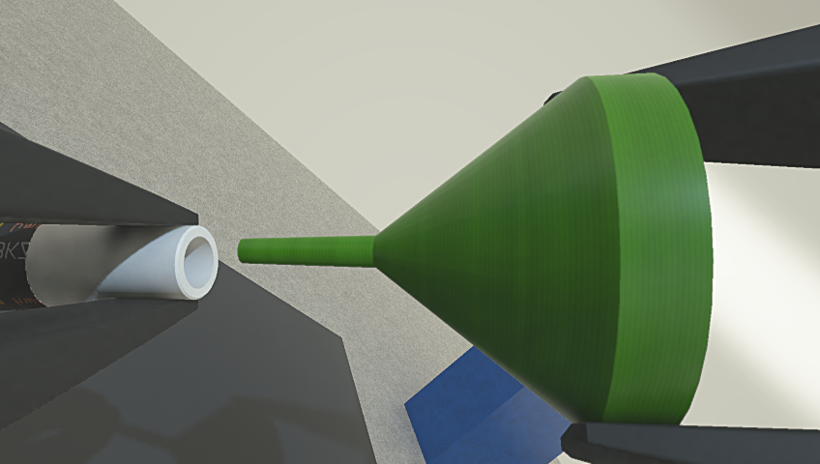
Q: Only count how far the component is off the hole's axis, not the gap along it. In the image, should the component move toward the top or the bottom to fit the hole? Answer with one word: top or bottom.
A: bottom

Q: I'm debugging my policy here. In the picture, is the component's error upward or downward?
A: Upward

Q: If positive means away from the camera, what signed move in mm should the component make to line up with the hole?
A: +4.1 mm

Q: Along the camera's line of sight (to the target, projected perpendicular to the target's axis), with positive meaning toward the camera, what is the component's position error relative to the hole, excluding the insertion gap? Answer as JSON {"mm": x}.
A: {"mm": 4.1}
